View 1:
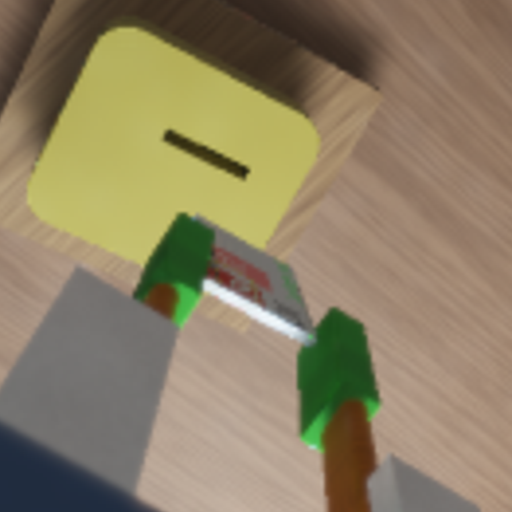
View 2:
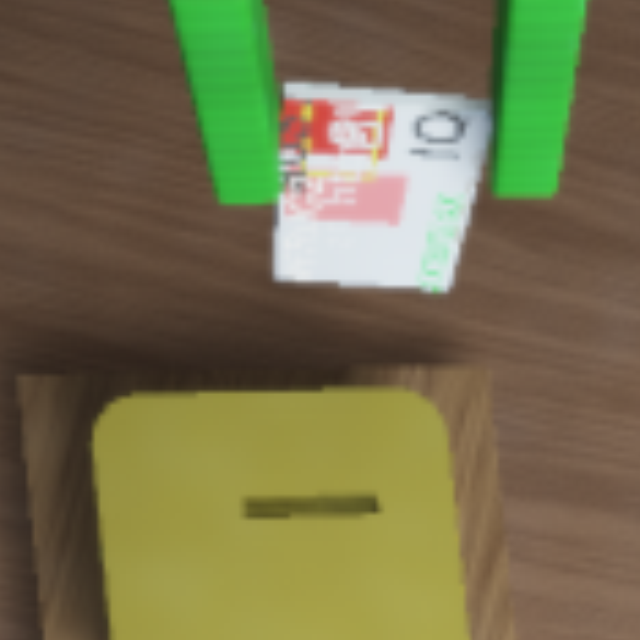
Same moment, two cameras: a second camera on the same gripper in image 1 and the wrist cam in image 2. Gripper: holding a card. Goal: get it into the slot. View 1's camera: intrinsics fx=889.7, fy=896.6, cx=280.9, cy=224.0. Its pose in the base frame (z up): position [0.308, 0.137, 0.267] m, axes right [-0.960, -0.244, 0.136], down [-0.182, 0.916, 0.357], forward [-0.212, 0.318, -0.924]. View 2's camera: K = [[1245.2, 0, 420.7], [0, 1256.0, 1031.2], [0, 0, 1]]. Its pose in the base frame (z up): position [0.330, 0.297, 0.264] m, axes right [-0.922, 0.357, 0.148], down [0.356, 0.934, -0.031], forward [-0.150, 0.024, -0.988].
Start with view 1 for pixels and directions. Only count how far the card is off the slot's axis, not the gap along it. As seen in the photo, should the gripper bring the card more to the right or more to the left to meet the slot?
It should bring it more to the left.
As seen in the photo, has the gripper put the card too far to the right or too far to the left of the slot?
It has put it too far to the right.
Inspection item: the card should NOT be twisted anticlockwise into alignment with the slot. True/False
False
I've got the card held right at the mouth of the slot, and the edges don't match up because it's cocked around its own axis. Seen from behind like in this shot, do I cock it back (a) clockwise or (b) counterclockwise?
b
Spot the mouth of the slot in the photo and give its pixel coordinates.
(206, 154)
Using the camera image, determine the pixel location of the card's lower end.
(242, 245)
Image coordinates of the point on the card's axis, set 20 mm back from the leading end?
(253, 285)
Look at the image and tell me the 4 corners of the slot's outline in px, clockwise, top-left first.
(167, 127), (251, 169), (244, 181), (161, 140)
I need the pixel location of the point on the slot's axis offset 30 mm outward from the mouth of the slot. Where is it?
(213, 190)
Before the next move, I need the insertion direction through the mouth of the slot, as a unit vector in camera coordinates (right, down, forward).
[-0.14, -0.36, 0.92]
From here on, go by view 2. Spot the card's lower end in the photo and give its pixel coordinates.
(362, 277)
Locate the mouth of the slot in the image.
(311, 505)
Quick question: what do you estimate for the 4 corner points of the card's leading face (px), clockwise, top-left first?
(274, 264), (447, 275), (447, 290), (275, 279)
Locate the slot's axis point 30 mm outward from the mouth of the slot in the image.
(322, 425)
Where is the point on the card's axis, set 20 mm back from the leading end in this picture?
(378, 174)
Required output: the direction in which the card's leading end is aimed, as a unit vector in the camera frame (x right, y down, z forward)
[-0.15, 0.03, 0.99]
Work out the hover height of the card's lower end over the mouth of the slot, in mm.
66.0
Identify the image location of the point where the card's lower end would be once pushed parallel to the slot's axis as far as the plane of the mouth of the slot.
(327, 495)
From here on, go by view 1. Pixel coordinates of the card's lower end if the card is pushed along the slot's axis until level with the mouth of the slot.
(220, 154)
